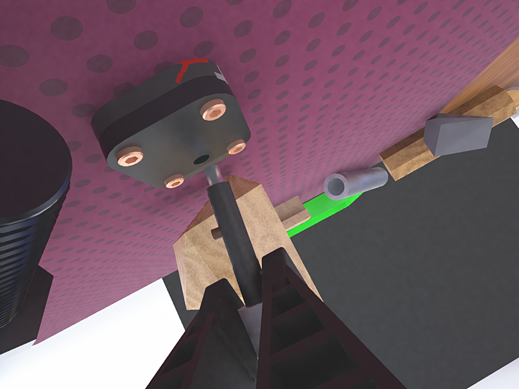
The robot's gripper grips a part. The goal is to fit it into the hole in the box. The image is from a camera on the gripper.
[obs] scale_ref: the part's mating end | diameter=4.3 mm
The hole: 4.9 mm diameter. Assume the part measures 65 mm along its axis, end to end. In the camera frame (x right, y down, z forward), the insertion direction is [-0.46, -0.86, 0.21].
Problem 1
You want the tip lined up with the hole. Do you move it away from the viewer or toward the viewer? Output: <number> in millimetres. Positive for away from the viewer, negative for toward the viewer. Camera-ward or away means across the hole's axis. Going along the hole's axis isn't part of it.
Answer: -3.9
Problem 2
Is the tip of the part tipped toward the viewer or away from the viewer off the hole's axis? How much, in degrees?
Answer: 1° toward
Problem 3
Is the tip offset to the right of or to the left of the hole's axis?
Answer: right
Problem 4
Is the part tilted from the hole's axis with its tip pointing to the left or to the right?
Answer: right
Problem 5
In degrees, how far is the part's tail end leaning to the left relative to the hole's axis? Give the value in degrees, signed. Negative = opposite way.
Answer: 7
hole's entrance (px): (201, 159)
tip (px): (211, 167)
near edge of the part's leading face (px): (209, 165)
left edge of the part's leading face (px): (204, 170)
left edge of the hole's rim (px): (193, 163)
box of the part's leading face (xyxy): [203, 164, 217, 171]
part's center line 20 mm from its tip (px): (234, 232)
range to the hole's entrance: 9.5 cm
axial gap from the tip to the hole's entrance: 2.0 mm
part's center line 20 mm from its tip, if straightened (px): (242, 228)
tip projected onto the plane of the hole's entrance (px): (208, 162)
